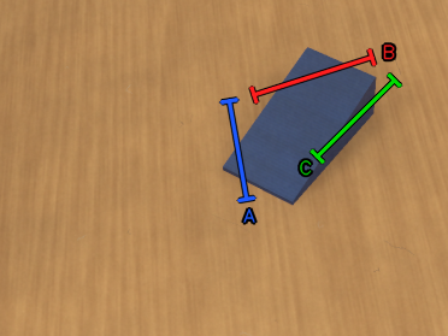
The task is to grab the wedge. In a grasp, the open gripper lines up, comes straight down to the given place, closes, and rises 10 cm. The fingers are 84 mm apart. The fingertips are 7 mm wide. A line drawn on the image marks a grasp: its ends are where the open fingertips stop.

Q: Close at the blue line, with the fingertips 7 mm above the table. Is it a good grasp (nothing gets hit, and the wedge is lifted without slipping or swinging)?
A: No.
